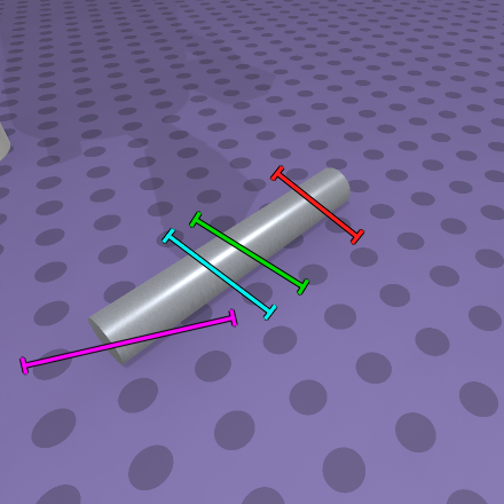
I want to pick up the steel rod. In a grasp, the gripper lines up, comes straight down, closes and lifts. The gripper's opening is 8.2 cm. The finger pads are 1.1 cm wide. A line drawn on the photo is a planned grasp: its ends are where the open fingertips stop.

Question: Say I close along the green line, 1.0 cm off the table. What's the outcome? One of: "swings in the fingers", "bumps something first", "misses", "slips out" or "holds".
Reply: holds
